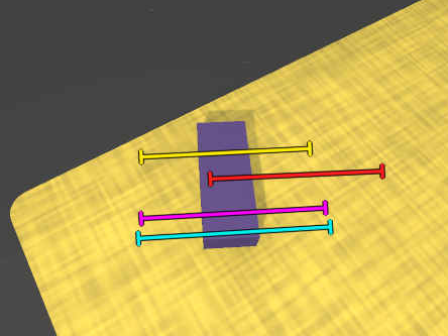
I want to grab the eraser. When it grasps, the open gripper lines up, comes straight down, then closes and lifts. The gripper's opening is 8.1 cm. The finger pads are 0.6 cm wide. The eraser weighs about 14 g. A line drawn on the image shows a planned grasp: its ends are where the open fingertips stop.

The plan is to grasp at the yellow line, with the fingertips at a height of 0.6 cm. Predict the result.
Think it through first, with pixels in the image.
Open fingertips: [141, 157] and [309, 148]
Way in: clear.
The fingers overlap it by 0.6 cm from their tips.
Width at the pads: 2.2 cm
Once gripped, the pads press on it head-on.
Weight: about 14 g
Center of mass: [225, 181], 1.5 cm horizontally from the middle of where it's gripped
The pads can hold that.
Answer: It's held firmly, and lifts cleanly.
